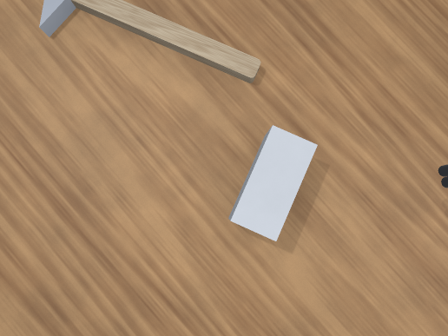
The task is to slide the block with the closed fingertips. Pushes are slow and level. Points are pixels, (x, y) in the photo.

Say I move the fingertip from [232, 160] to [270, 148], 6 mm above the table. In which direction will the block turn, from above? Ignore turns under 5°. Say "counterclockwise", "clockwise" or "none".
clockwise
